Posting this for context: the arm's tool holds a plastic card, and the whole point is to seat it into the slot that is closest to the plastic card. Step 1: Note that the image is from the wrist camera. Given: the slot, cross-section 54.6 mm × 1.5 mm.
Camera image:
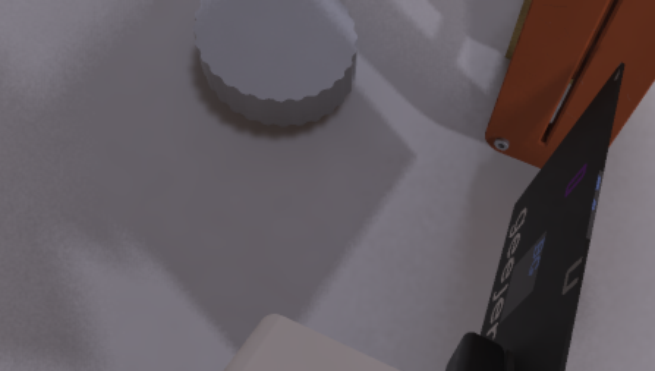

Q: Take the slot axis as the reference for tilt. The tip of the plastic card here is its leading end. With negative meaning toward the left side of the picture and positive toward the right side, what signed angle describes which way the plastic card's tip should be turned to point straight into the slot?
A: +3.2°

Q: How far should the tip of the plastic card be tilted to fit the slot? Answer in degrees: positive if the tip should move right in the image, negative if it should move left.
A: +3.2°

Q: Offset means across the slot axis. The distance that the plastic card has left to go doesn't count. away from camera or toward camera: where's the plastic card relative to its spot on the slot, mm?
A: away from camera, 3.4 mm

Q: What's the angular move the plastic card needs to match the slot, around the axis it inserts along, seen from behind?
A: 7.6 degrees counterclockwise

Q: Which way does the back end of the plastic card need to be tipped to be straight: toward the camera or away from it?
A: The back end needs to be tipped away from the camera.

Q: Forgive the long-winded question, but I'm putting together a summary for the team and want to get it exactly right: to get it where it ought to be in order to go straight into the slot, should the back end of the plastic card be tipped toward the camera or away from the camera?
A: Away

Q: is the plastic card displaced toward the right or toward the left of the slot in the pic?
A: toward the right
